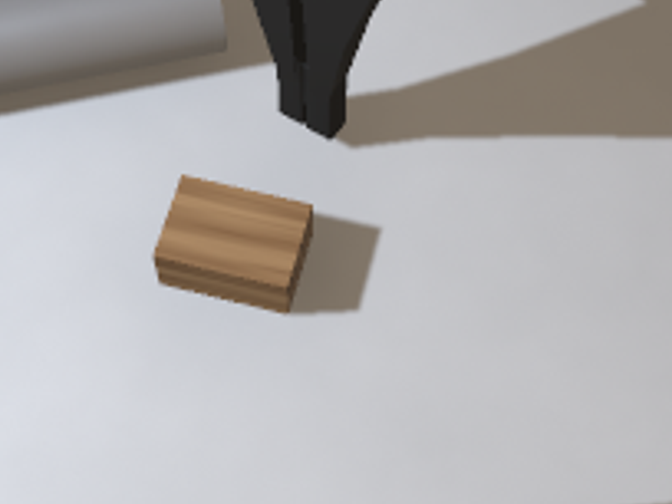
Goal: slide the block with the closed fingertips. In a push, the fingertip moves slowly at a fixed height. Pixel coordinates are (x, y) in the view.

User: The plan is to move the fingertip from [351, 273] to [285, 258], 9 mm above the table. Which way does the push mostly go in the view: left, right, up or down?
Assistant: left

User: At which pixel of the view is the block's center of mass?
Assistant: [235, 244]

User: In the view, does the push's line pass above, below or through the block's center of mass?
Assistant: Through it

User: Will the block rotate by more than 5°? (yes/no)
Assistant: no
